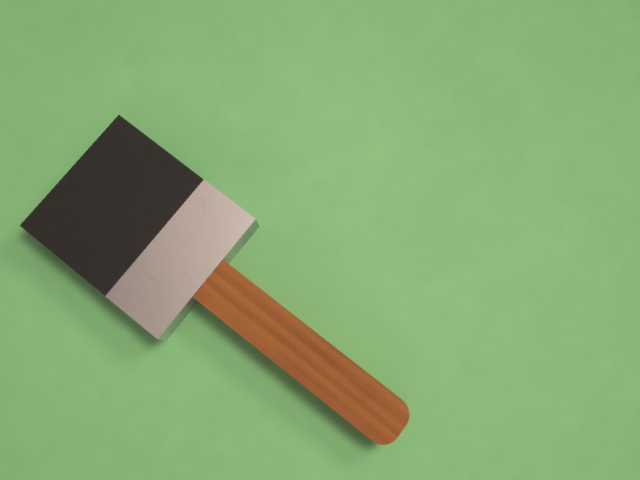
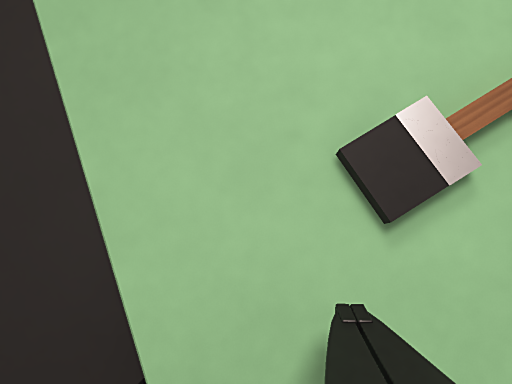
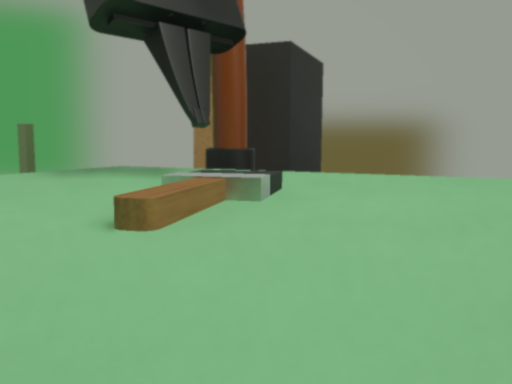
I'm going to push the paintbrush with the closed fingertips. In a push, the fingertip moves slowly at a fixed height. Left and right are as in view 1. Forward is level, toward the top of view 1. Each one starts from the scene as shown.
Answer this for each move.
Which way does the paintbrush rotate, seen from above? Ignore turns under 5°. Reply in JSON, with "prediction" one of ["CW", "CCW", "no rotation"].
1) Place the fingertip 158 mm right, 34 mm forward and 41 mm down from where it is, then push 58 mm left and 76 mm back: {"prediction": "CCW"}
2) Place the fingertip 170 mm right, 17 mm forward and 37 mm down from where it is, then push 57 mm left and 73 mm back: {"prediction": "CW"}
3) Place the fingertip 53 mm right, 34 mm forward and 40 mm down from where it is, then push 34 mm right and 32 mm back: {"prediction": "no rotation"}
